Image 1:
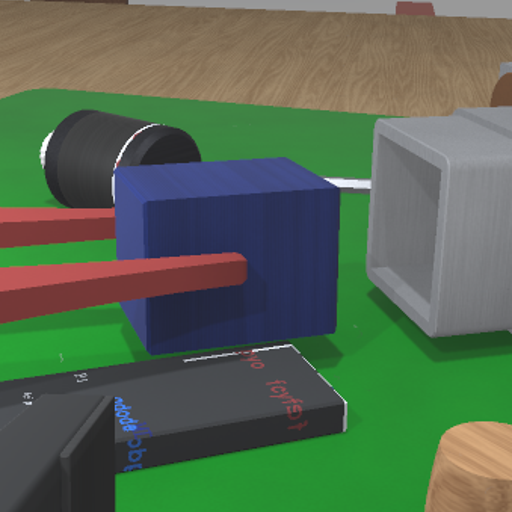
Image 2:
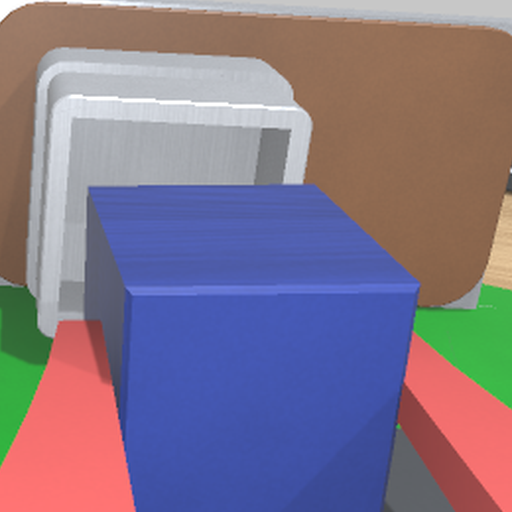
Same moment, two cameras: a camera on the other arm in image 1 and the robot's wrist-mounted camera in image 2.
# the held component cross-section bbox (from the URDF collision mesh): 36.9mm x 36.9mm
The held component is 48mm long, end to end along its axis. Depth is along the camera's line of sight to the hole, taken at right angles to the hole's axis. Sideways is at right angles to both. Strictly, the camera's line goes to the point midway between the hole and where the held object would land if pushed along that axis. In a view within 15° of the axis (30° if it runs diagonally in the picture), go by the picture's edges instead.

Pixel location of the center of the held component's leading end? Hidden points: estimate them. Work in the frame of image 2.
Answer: x=192, y=290

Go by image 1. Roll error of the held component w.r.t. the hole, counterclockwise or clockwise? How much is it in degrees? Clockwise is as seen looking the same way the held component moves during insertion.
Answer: counterclockwise, 3°

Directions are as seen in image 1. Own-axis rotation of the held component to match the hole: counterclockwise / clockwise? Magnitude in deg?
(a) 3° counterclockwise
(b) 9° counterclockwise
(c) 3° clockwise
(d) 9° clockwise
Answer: c

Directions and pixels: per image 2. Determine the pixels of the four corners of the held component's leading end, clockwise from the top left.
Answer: x=91, y=189, x=307, y=187, x=285, y=383, x=85, y=386

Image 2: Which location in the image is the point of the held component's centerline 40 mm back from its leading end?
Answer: x=247, y=395

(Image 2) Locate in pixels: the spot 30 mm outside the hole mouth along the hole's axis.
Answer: x=192, y=284

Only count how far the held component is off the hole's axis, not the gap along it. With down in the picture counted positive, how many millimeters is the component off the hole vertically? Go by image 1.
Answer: 2.9 mm

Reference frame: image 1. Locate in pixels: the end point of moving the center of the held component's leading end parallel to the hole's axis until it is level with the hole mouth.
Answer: x=403, y=234

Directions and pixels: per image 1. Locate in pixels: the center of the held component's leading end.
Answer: x=312, y=241

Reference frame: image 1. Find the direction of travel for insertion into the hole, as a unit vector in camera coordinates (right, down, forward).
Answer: [0.96, -0.07, 0.27]

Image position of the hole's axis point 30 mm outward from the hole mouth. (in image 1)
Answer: x=294, y=231

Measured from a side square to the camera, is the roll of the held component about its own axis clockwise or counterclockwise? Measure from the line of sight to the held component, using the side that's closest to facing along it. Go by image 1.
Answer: clockwise

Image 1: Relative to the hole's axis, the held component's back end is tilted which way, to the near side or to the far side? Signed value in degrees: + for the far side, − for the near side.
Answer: -3

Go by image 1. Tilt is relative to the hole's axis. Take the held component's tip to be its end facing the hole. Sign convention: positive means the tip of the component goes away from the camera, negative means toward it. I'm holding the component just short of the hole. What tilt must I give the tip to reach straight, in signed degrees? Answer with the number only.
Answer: -3

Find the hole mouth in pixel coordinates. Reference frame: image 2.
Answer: x=169, y=229

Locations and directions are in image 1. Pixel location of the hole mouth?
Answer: x=402, y=223

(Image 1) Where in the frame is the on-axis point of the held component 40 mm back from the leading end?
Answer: x=160, y=254

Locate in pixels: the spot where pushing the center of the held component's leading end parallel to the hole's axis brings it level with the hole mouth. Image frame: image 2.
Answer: x=173, y=242

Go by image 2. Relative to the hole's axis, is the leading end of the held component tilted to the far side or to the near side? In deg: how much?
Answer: near side, 1°

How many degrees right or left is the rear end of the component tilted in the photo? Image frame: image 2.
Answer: 2° right.

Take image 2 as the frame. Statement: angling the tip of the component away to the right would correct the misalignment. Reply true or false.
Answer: true
